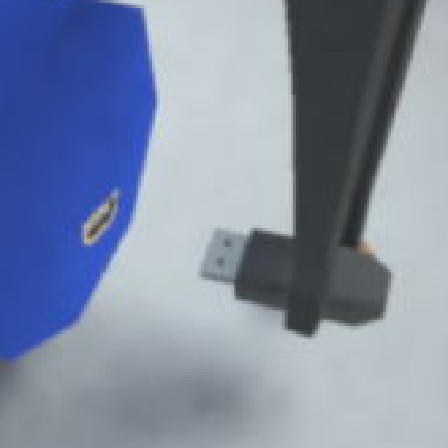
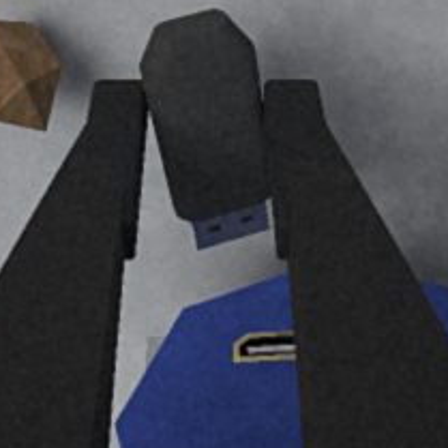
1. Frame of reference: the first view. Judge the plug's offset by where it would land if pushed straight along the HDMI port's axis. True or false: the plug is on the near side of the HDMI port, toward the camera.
False
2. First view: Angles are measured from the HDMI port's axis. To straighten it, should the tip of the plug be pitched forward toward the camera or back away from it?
The tip should be pitched back away from the camera.
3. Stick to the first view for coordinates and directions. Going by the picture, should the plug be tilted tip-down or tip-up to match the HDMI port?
tip-up
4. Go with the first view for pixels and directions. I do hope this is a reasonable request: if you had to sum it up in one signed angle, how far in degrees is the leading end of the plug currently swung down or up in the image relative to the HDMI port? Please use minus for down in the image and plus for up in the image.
-5°
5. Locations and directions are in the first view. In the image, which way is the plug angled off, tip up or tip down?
Tip down
